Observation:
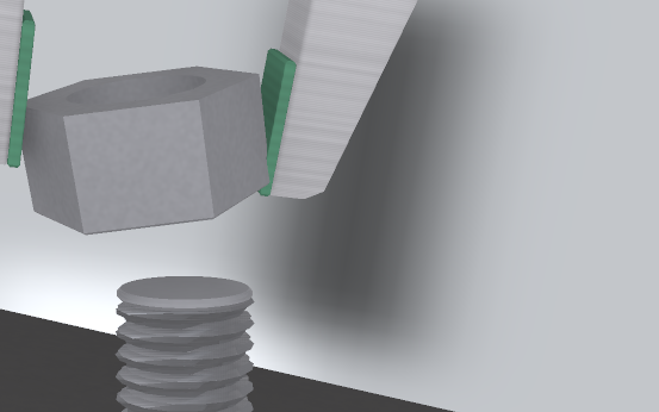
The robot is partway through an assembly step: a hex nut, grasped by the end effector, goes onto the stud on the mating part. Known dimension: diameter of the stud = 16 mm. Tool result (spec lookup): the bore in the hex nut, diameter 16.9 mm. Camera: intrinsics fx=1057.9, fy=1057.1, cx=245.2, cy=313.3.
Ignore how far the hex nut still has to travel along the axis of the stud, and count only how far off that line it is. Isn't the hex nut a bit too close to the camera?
No
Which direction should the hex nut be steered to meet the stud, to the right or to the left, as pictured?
It should be steered to the right.
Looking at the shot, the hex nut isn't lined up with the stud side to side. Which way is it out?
Left
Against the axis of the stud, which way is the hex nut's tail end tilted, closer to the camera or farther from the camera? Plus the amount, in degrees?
9 degrees closer
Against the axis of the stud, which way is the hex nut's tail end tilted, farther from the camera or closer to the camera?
closer
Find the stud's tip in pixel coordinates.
x=184, y=287
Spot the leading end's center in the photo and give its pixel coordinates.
x=152, y=198
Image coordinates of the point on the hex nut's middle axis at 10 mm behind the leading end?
x=140, y=118
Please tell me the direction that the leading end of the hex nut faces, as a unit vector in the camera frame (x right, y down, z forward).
[0.11, 0.92, 0.36]
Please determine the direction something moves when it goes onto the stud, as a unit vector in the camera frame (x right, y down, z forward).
[-0.01, 0.98, 0.21]
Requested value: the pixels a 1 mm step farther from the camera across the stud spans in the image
1.6
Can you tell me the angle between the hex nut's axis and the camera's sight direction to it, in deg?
75
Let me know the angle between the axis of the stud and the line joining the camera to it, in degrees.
79
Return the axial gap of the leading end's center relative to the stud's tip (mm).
8.6
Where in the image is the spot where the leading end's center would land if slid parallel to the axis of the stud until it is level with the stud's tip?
x=153, y=266
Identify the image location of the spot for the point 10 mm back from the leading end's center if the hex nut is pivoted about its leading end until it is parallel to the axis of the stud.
x=152, y=116
